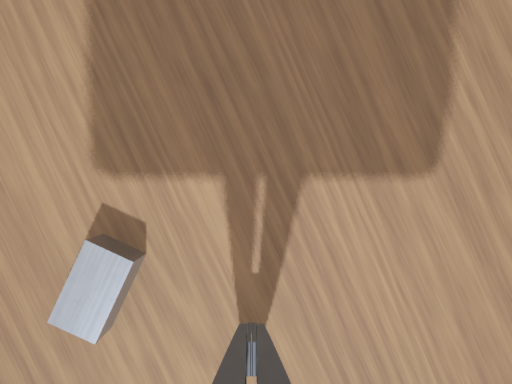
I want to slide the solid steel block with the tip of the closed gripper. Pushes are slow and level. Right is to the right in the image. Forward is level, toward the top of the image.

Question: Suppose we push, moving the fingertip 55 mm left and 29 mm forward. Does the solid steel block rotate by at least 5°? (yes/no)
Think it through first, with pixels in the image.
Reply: The push goes from (251, 337) to (117, 268).
In the image, it goes mostly left.
The center of mass is at (99, 286).
The push's line passes above the center of mass.
Pushing left, above the center of mass, turns it counterclockwise.
Answer: yes
